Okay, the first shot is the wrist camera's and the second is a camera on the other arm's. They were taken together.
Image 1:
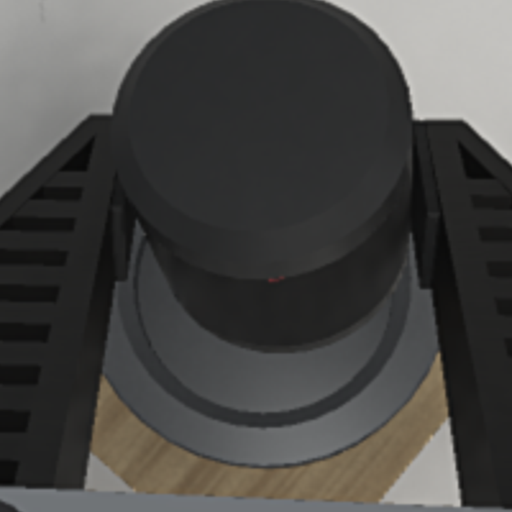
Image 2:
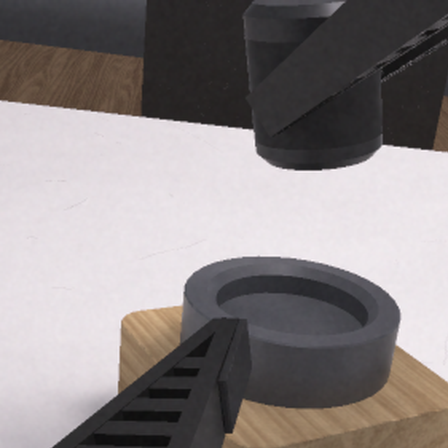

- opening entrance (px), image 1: (261, 279)
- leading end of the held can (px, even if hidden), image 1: (283, 239)
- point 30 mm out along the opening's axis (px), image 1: (250, 237)
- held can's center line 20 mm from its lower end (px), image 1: (266, 160)
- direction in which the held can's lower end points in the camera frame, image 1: [0.19, 0.39, 0.90]
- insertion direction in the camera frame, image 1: [0.14, 0.21, 0.97]
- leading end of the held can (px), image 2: (319, 156)
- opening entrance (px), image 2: (294, 296)
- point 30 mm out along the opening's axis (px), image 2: (312, 161)
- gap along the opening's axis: 30.5 mm
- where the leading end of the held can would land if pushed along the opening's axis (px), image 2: (300, 291)
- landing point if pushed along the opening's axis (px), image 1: (288, 281)

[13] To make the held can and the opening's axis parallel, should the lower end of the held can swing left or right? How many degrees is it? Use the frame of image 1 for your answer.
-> 3 degrees left

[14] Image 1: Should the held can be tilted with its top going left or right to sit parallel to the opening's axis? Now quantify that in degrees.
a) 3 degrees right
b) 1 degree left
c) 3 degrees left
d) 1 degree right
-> a

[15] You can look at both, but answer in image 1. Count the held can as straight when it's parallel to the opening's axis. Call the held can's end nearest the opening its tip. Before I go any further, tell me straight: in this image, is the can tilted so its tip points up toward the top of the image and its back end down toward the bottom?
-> No

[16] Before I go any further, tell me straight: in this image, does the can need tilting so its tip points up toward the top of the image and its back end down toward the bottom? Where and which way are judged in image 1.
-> Yes

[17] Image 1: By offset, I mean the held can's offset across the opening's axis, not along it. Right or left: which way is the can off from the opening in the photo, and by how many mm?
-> Right, 3.5 mm

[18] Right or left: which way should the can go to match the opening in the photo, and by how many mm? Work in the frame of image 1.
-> Left, 3.5 mm

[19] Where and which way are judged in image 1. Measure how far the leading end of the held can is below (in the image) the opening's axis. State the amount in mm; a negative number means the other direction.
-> 0.4
